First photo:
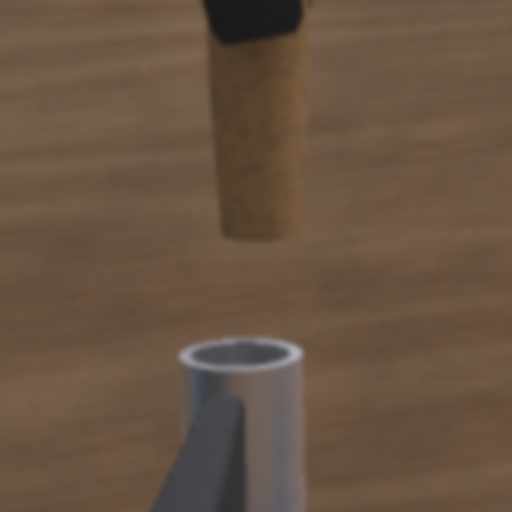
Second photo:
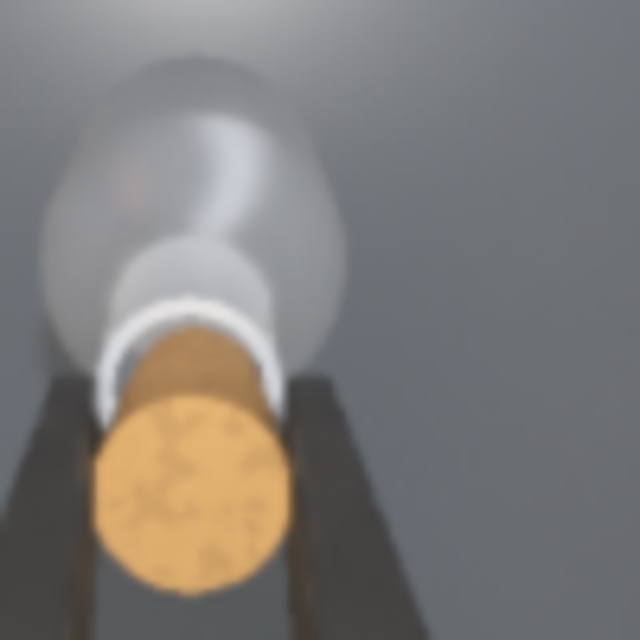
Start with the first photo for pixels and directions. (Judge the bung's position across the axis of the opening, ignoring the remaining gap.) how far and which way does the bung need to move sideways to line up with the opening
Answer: 3 mm left

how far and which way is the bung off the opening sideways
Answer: 3 mm right

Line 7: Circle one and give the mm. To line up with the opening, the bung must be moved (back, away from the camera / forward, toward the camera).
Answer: Back, away from the camera, 1 mm

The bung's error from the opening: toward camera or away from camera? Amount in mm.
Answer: Toward camera, 1 mm.

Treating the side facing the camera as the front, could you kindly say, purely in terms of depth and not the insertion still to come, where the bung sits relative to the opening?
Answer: In front of it
